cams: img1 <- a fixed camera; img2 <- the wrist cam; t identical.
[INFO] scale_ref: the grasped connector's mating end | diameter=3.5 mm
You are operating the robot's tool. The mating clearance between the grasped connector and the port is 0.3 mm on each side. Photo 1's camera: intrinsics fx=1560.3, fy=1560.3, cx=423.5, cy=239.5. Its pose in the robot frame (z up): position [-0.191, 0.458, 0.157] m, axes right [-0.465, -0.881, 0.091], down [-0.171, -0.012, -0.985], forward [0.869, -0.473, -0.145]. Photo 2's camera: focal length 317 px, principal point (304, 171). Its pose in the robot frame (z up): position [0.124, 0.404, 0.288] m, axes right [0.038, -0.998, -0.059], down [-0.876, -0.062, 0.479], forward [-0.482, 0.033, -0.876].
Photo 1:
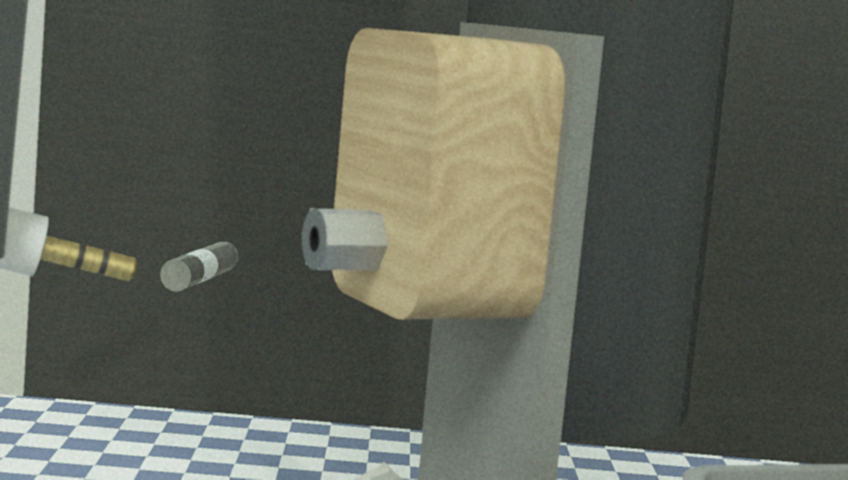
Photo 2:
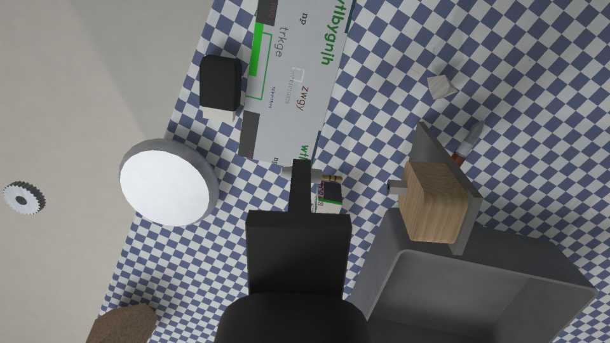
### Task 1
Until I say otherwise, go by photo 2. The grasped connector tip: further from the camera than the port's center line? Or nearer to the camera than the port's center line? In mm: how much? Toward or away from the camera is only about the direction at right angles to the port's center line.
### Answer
Further, 4.2 mm

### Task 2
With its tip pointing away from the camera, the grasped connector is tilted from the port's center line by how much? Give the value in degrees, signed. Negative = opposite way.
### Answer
15

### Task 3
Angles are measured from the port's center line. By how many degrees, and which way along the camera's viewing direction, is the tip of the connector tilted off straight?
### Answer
15° away from the camera

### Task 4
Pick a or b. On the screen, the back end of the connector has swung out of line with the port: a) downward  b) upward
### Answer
b

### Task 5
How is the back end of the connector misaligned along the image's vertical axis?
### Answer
Tilted up
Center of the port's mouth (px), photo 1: (314, 239)
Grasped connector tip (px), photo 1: (134, 270)
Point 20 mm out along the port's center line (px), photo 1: (190, 237)
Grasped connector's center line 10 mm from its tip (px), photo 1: (67, 253)
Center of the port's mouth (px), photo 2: (388, 186)
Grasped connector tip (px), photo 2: (341, 179)
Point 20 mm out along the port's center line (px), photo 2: (355, 184)
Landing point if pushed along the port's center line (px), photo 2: (387, 182)
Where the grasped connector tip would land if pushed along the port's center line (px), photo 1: (311, 270)
